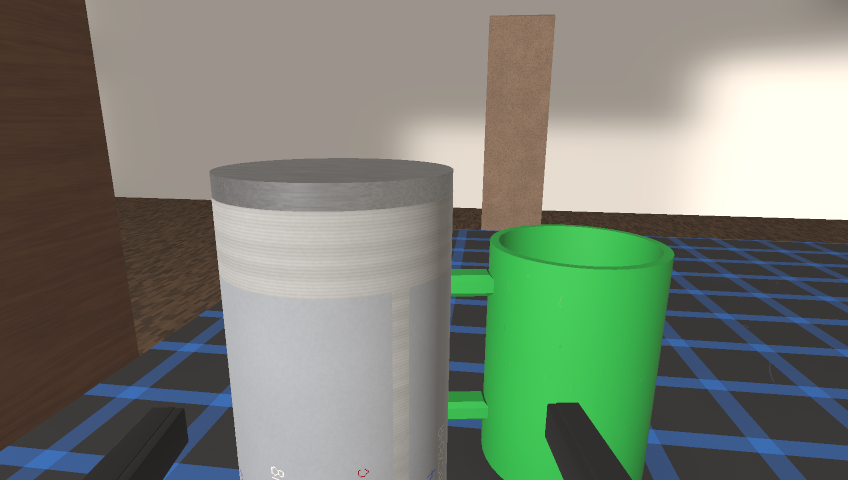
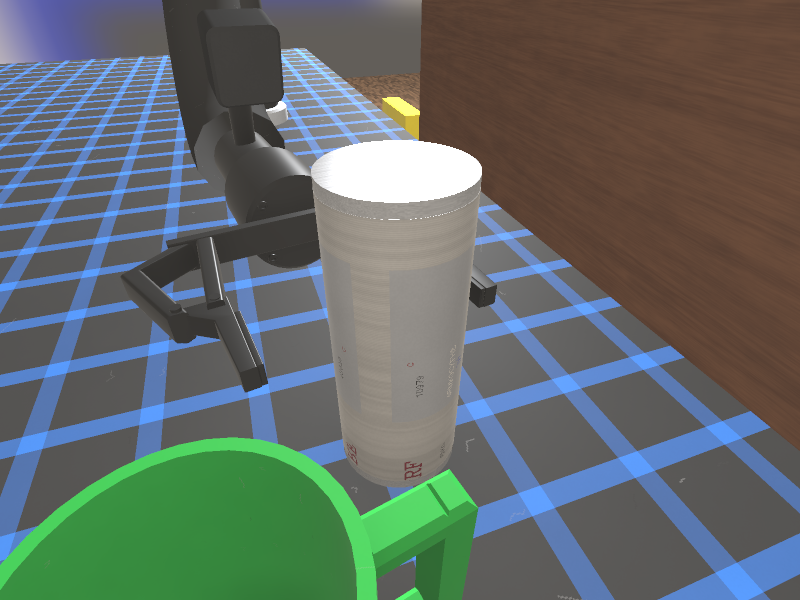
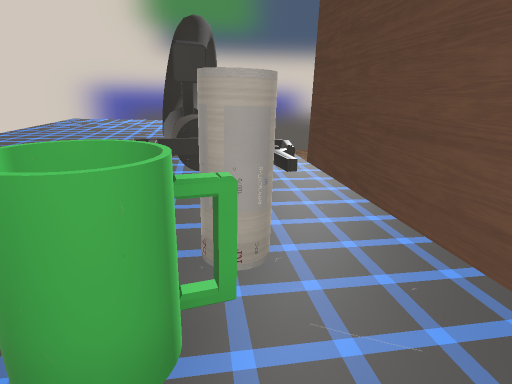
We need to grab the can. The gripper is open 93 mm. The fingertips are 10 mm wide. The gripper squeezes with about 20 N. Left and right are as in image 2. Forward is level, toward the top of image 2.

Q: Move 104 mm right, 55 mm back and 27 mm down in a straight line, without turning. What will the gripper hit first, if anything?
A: The can
